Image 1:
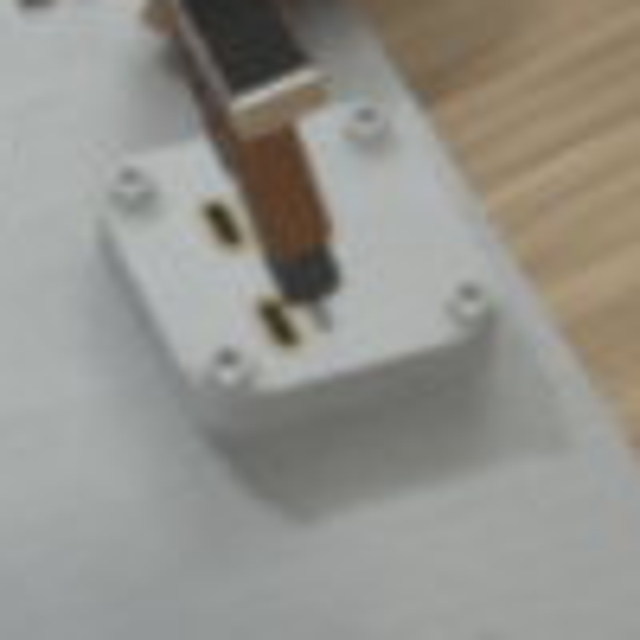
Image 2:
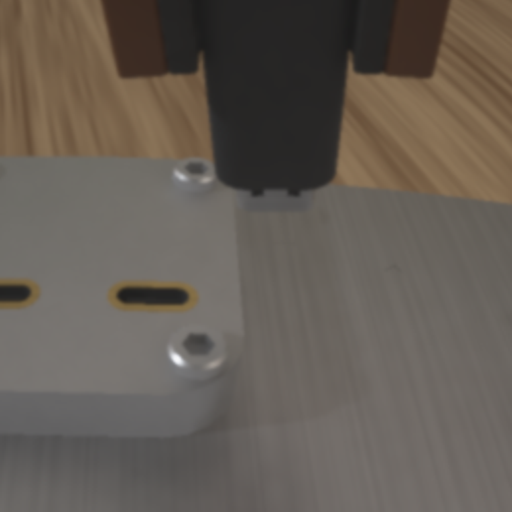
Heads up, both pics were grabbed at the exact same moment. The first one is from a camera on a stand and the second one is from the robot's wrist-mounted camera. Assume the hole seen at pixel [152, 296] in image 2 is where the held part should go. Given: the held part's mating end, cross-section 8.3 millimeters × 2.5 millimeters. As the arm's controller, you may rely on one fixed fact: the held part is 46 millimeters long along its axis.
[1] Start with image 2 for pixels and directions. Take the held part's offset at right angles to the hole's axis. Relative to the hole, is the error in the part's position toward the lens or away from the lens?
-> Away from the lens
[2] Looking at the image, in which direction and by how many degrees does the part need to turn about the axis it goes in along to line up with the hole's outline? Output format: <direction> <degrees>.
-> counterclockwise 4
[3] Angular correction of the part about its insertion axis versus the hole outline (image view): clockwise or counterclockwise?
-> counterclockwise
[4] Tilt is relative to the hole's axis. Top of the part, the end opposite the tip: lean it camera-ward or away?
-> Away
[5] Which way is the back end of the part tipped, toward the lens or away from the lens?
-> Toward the lens
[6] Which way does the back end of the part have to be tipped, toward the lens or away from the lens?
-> Away from the lens
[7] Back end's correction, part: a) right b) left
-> a
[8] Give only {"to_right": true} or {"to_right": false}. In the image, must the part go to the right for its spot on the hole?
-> {"to_right": false}
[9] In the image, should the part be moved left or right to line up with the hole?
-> Left
